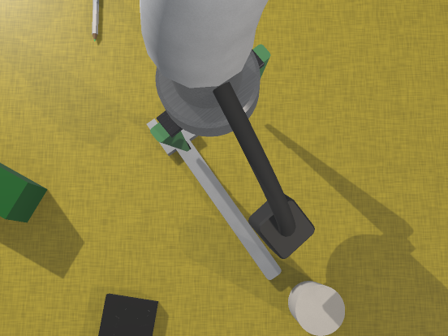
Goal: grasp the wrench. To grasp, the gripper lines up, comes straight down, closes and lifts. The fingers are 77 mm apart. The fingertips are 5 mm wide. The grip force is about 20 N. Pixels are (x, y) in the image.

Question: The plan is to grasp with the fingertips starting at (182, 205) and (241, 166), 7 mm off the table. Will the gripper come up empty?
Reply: No.
